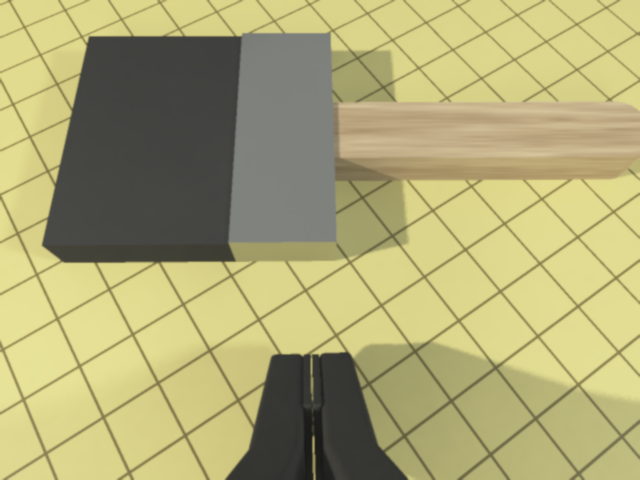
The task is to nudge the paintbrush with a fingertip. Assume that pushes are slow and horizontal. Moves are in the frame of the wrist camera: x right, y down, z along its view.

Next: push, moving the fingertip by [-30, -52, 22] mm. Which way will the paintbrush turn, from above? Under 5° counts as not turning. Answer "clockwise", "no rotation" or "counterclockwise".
clockwise

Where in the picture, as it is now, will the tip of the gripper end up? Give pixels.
[201, 172]

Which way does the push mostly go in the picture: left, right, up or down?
up

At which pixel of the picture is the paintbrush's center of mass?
[292, 141]

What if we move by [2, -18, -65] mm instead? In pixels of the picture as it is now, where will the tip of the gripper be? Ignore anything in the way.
[326, 409]
